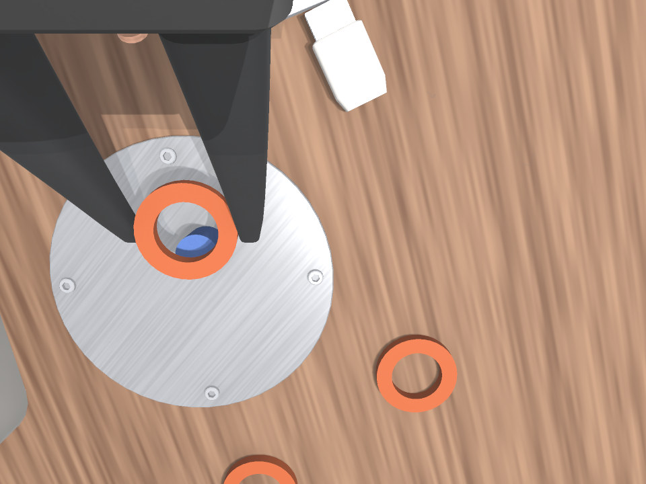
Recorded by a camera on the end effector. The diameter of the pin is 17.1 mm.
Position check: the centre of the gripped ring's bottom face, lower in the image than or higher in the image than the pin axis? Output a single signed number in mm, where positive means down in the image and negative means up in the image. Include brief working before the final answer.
Leading end at (188, 228), pin at (197, 256)
Gap along the axis ≈ 10.1 mm
Pushed straight on, it lands at (195, 223)
Its miss has a component of 32.8 px up in the image
Scale that way ≈ 2.53 px/mm
Offset = 32.8 / 2.53 = 13.0 mm
=> -13.0
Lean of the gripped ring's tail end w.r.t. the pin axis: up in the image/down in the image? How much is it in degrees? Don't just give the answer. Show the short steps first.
Leading end at (188, 228)
10 mm back along its center line: (183, 237)
If it were straight, that would be at (181, 234)
The difference has a component of 3.2 px down in the image
At about 2.85 px/mm, that's 3.2 / 2.85 = 1.1 mm
Its tail end leans asin(1.1 / 10) = 6° that way, so its leading end points up in the image
=> Down, 6 degrees
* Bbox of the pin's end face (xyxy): [175, 234, 219, 277]
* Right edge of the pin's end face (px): (219, 256)
